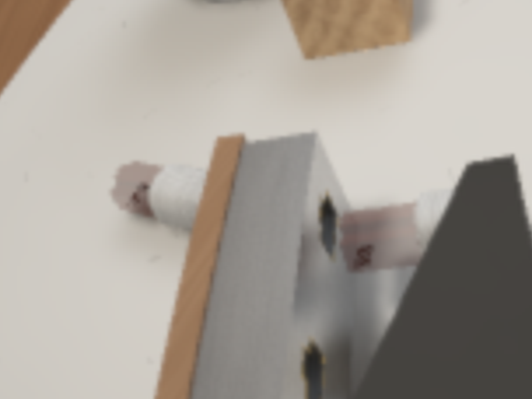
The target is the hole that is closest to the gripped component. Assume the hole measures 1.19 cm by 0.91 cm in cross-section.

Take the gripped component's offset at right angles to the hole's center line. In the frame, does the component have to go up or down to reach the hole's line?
It has to go up in the frame.
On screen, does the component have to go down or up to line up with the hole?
Up
